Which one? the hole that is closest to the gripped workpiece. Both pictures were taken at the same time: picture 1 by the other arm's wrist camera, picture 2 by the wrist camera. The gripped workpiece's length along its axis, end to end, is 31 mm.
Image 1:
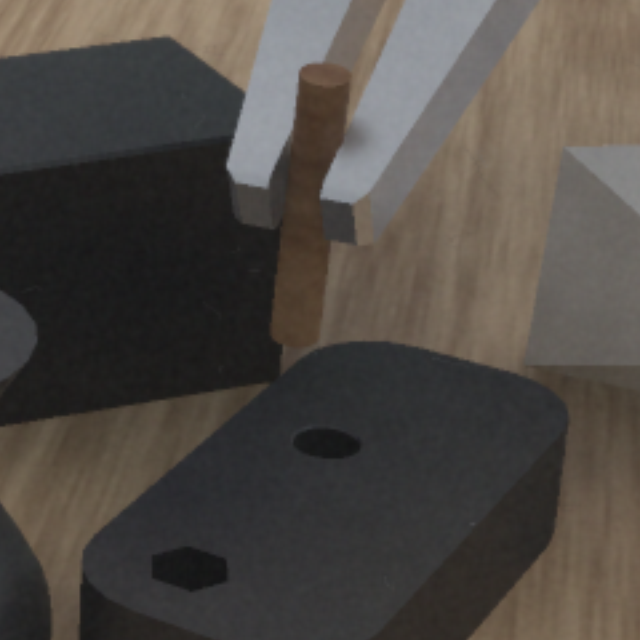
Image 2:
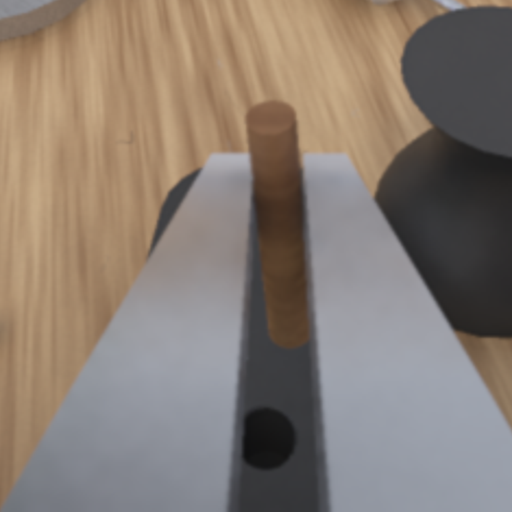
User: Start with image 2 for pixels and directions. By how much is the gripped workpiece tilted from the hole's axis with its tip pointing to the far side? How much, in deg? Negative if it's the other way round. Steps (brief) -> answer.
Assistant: If it were straight, the gripped workpiece would be seen about 32° from end-on
It's seen about 38° from end-on
Its top leans 38 - 32 = 6° to the far side, so its tip points to the near side
Answer: -6

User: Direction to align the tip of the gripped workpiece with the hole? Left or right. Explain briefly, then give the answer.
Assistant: Tip at [290, 328], hole at [266, 436]
Gap along the axis ≈ 14.7 mm
Pushed straight in, it lands at [289, 396]
Its miss has a component of 23.8 px right
Scale that way ≈ 8.15 px/mm
Offset = 23.8 / 8.15 = 2.9 mm
Answer: Left

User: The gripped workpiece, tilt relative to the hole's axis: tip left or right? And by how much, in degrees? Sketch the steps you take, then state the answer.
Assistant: Tip at [290, 328]
30 mm back along its center line: [271, 126]
If it were straight, that would be at [292, 148]
The difference has a component of 21.1 px left
At about 10.16 px/mm, that's 21.1 / 10.16 = 2.1 mm
Its top leans asin(2.1 / 30) = 4° that way, so its tip points right
Answer: Right, 4°

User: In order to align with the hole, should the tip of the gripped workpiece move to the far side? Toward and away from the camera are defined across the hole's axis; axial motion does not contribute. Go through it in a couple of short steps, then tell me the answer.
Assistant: Image 2: tip at [290, 328], hole at [266, 436]
Image 1: tip at [294, 334], hole at [326, 441]
Let g be the gap along the axis, d the offset away from image 2's camera, and s the offset to the right in image 2
s ≈ 2.9 mm
In image 2 it looks 10.7 mm out along the axis: 0.44 g + 0.9 d - 0.02 s = 10.7
In image 1 it looks 11.0 mm out along the axis: 0.88 g - 0.46 d + 0.14 s = 11.0
Solving: g = 14.6 mm, d = 4.8 mm
Answer: No

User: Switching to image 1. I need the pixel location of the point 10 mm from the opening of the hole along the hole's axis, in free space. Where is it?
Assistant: [333, 360]

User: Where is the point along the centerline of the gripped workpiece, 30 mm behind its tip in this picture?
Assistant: [324, 84]

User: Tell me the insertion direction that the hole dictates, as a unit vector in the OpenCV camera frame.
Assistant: [0.04, 0.91, 0.42]

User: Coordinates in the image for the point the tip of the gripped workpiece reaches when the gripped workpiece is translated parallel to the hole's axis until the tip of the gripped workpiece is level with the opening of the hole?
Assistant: [285, 454]

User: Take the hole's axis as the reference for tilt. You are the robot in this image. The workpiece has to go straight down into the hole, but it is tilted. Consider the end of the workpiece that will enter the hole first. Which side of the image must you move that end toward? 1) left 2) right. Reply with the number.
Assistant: 2
